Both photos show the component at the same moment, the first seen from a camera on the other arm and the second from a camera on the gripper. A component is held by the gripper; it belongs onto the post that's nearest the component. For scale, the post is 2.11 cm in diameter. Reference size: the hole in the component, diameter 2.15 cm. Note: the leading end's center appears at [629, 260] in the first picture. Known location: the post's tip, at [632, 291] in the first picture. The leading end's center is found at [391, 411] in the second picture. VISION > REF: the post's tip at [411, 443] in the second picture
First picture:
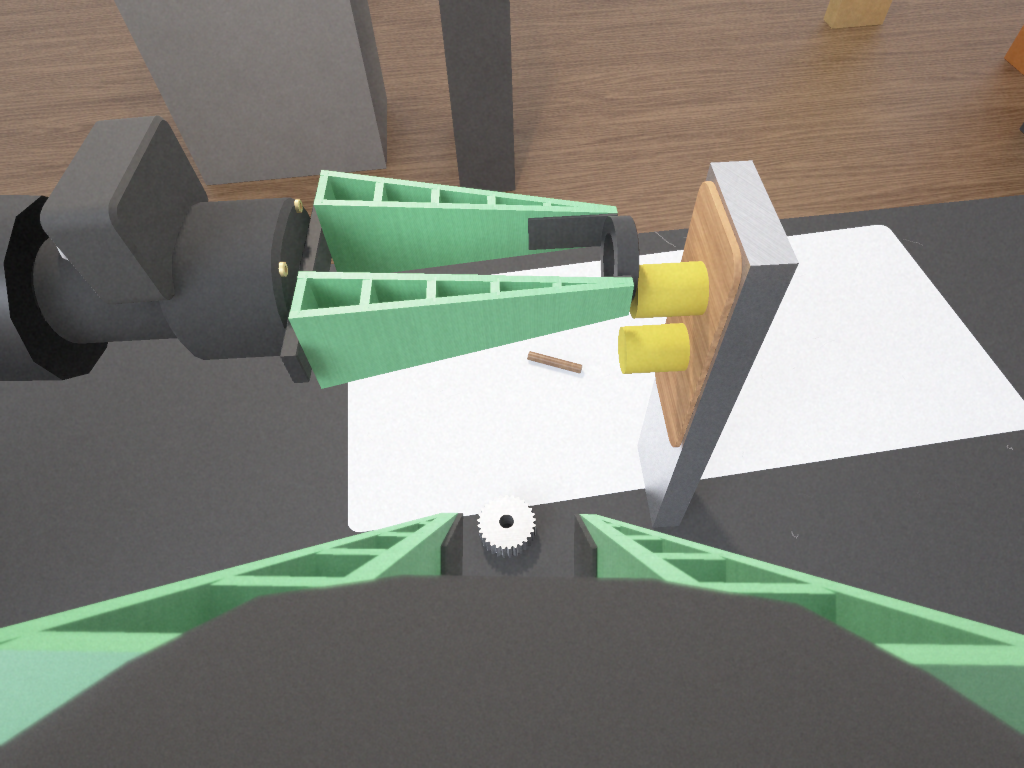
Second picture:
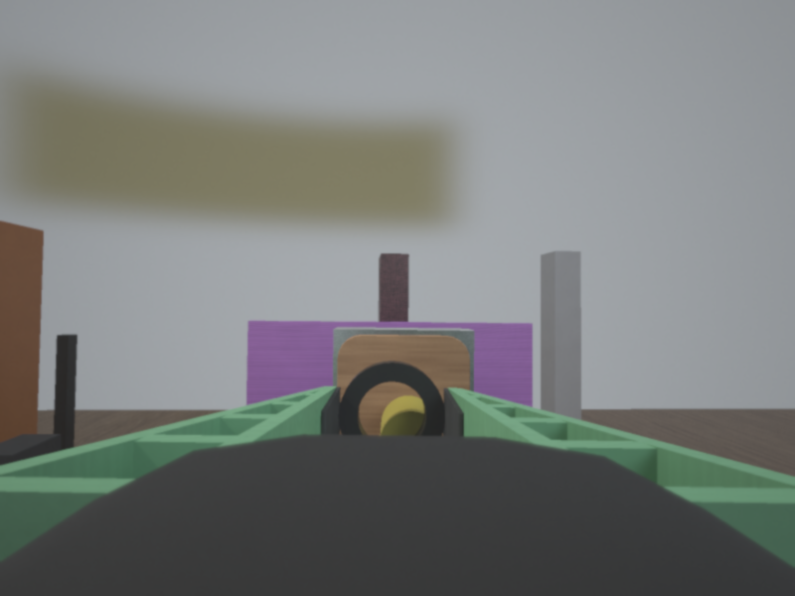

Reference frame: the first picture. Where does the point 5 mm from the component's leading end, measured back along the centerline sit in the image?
[616, 260]

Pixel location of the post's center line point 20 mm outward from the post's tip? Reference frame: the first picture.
[581, 294]

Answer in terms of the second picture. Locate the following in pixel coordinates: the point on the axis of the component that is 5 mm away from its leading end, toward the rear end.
[391, 414]

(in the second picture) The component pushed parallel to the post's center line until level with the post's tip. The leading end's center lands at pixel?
[391, 410]

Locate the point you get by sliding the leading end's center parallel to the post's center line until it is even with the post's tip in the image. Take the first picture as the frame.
[633, 259]

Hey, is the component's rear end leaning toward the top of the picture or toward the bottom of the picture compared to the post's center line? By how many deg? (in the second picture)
Up, 2°

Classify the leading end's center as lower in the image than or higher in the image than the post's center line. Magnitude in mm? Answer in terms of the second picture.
Higher, 10.8 mm

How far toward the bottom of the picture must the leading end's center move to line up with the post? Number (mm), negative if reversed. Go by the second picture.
10.8

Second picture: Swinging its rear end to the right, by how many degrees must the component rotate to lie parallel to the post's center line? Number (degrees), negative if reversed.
-1

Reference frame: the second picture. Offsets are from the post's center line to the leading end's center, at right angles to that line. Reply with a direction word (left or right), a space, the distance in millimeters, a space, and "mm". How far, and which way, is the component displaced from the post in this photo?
left 6.6 mm

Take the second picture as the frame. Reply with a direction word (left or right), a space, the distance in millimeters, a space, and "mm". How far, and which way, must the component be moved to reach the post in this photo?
right 6.6 mm
